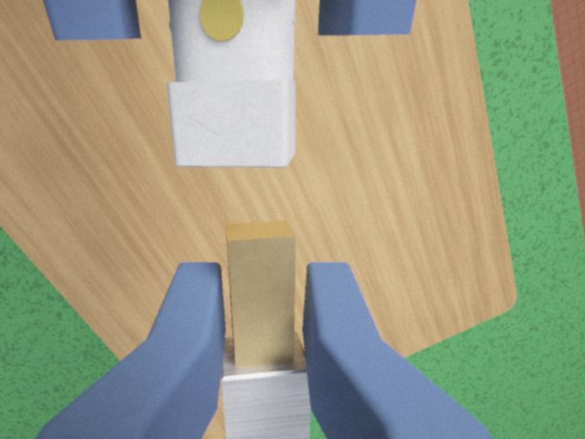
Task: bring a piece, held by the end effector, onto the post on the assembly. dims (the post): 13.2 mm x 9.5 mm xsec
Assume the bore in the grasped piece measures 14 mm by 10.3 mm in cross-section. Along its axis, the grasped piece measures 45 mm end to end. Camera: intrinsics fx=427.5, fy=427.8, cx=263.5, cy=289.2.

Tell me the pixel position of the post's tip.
[259, 229]
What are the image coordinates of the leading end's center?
[238, 160]
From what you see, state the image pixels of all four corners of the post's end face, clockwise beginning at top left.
[225, 224], [287, 220], [295, 236], [227, 240]
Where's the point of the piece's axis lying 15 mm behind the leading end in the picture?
[234, 66]
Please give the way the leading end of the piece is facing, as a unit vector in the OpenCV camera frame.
[0.02, 0.90, 0.43]
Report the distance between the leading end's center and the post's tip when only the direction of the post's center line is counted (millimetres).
14.3
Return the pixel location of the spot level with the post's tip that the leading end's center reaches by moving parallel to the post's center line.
[242, 235]
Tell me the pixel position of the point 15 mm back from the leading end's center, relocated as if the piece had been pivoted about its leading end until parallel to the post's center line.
[234, 66]
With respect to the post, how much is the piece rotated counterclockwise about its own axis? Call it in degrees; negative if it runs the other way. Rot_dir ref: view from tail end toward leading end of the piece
-15.8
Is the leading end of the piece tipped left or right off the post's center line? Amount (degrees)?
0.3° left
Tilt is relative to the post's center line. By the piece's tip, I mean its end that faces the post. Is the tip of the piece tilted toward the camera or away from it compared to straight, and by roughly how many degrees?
Toward the camera, 2.3°
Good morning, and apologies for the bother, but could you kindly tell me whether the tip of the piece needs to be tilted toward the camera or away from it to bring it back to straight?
Away
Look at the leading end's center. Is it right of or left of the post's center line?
left
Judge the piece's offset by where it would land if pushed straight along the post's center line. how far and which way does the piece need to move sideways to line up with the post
3.4 mm right
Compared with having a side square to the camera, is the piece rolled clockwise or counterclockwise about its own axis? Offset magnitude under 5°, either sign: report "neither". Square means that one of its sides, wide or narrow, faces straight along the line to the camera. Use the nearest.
clockwise
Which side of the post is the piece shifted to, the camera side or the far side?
The camera side, 2.9 mm.
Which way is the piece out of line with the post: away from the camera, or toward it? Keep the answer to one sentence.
It is out of line toward the camera.
